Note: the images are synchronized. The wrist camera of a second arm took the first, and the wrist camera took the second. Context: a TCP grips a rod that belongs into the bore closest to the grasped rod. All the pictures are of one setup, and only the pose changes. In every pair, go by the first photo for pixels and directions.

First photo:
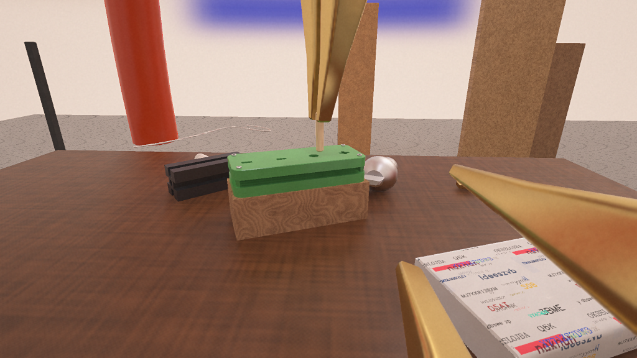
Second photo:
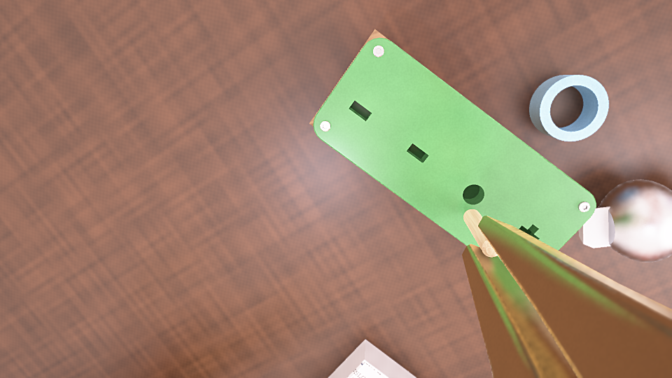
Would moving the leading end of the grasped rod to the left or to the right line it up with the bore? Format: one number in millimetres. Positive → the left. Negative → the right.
4.9
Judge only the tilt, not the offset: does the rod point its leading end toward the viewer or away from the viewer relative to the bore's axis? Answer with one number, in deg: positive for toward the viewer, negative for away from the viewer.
0.0
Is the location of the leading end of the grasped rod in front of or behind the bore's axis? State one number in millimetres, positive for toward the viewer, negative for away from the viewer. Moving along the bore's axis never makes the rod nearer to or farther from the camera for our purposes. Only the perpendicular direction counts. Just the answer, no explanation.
5.2
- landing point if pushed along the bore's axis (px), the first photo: (319, 157)
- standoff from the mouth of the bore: 5.4 mm

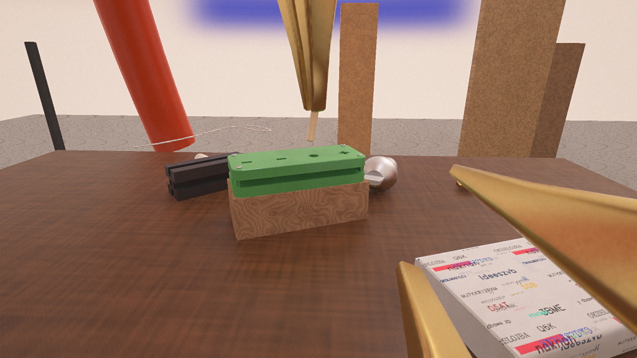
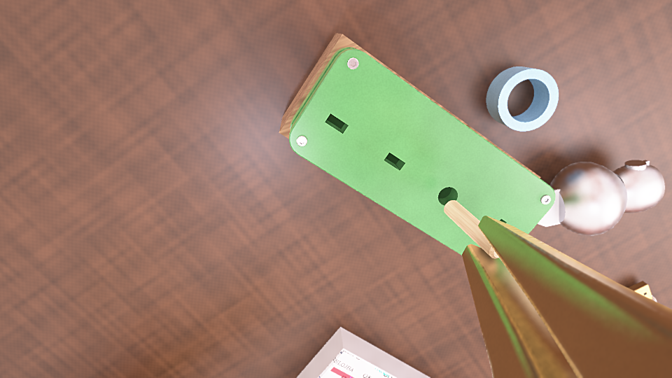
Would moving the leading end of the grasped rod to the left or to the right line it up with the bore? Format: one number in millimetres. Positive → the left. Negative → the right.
-3.0
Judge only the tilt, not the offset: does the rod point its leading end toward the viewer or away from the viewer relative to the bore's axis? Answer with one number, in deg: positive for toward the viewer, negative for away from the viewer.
5.8
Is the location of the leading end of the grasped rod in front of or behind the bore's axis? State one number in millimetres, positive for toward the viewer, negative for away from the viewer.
2.1
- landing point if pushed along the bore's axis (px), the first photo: (310, 156)
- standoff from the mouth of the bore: 12.8 mm
